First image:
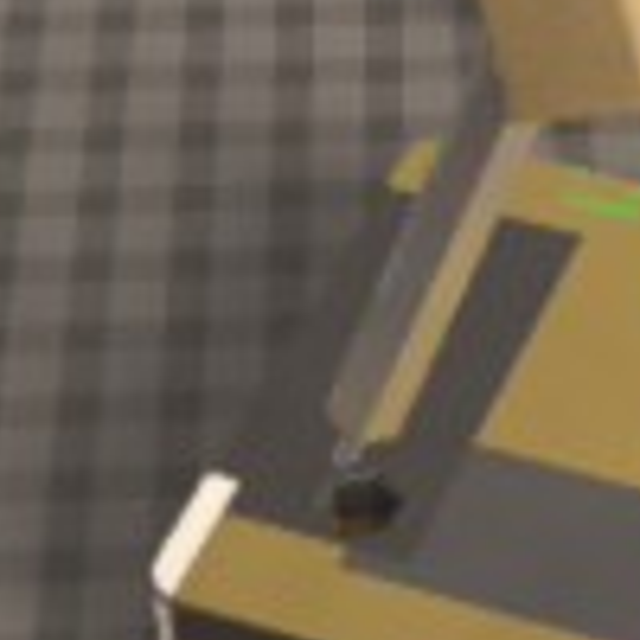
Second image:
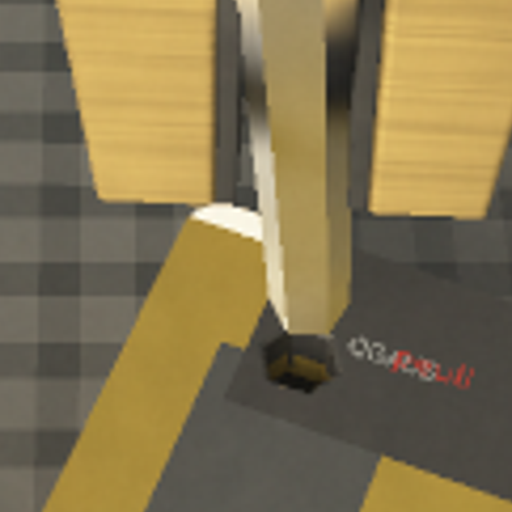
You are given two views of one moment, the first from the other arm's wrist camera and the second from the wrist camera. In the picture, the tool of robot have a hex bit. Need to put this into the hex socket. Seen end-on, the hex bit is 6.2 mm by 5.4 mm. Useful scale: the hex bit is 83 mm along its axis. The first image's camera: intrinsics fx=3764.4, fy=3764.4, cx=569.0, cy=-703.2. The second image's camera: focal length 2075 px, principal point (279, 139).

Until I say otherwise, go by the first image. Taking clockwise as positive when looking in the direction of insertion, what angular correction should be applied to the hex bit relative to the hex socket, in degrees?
18°
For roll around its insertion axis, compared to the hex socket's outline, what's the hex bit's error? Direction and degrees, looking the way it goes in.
Counterclockwise 18°
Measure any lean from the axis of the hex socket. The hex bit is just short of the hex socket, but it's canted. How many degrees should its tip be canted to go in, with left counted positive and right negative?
-18°
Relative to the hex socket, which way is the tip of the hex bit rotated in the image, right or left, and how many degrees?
Left, 18 degrees
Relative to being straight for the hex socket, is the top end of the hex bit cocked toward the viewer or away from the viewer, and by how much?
Toward the viewer, 8°
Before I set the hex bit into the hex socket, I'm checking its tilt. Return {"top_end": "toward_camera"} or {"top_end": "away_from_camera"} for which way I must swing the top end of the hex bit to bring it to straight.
{"top_end": "away_from_camera"}
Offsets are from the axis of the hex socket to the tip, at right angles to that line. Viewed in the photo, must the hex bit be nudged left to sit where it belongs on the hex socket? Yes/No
Yes
